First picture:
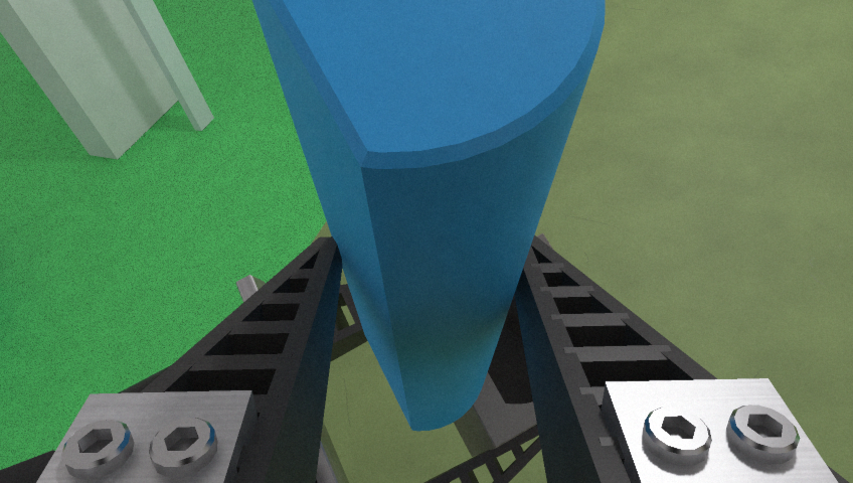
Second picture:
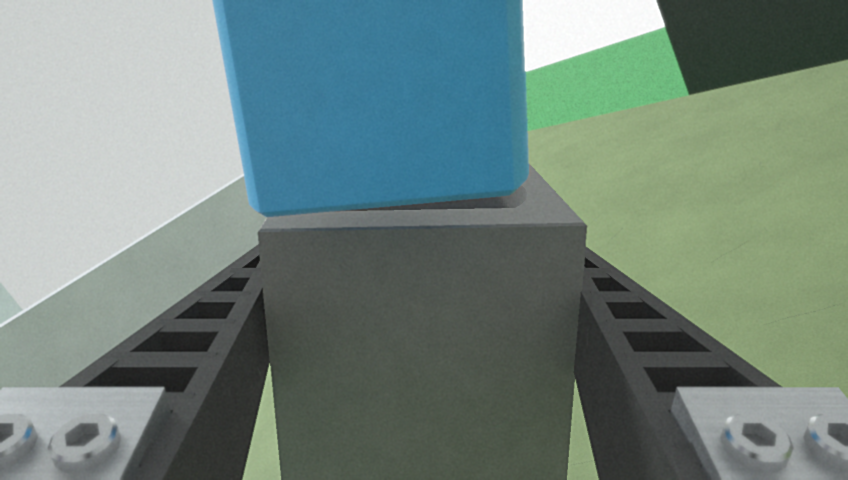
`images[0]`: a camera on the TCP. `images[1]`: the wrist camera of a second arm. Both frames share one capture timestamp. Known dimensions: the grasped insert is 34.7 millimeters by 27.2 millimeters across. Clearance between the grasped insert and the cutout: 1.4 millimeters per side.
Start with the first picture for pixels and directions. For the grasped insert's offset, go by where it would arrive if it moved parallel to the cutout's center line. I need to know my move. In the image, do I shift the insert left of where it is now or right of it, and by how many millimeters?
Right of it, 26 mm

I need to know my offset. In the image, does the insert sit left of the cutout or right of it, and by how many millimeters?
Left of it, 26 mm

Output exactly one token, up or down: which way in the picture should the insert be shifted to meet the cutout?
up

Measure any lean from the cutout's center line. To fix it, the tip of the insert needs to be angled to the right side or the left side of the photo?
It needs to be angled to the left side.

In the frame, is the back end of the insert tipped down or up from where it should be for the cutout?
up
